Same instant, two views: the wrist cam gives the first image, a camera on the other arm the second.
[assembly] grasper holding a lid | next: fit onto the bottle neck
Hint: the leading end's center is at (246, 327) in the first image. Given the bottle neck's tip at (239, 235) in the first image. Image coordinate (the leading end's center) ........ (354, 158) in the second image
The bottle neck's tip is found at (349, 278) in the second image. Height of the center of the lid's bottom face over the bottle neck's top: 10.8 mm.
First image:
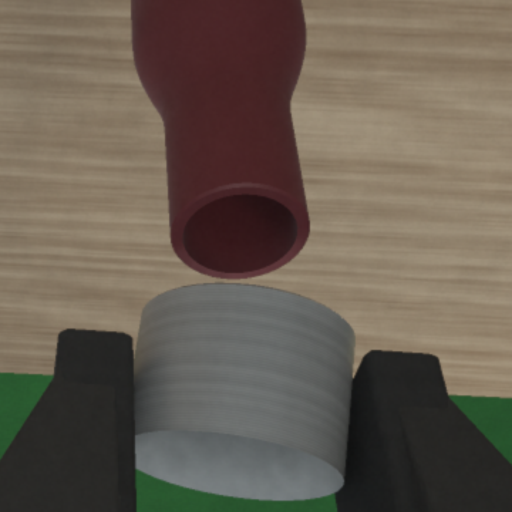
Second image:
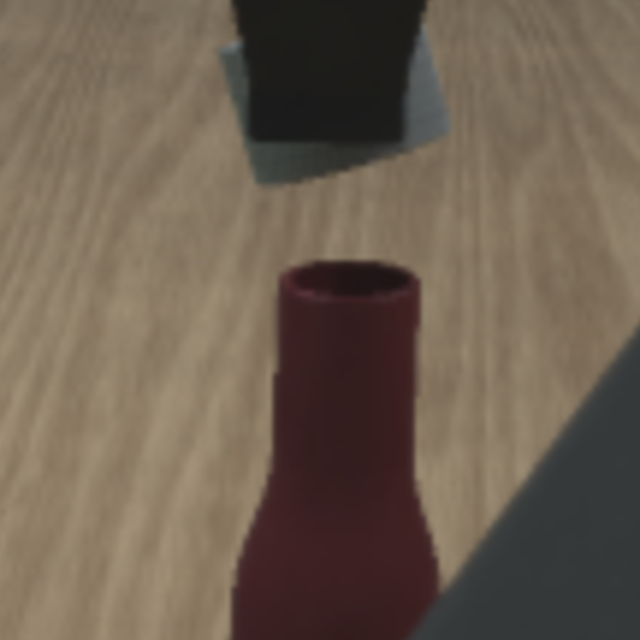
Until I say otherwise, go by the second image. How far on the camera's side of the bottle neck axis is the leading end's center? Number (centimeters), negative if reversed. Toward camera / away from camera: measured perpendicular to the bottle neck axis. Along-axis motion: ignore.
-0.03
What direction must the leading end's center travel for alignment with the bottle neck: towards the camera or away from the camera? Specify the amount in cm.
towards, 0.03 cm
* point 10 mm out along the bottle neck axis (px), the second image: (354, 167)
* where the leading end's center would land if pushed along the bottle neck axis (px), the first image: (236, 235)
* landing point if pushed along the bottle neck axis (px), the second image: (350, 277)
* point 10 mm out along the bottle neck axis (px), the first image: (249, 320)
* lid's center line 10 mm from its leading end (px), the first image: (231, 441)
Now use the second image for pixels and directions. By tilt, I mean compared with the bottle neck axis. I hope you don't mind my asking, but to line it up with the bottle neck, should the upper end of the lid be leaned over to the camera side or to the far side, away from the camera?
Camera side
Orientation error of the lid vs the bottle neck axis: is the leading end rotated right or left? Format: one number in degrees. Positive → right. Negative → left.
17
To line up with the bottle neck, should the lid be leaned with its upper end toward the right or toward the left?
Its upper end should be leaned toward the right.
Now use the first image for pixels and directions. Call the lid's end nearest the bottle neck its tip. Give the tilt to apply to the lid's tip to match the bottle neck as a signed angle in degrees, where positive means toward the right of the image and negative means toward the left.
-12°
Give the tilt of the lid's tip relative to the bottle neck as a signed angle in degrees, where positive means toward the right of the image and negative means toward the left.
+12°
